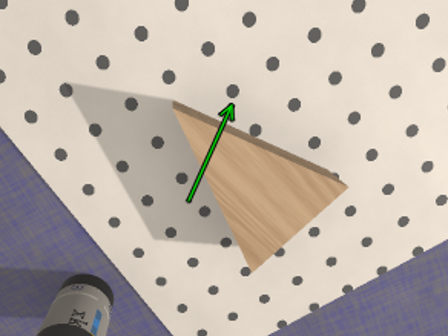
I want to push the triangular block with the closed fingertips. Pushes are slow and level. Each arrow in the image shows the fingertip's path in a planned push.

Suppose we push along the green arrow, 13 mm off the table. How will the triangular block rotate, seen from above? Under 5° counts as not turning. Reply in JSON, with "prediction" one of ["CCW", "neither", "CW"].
{"prediction": "CW"}
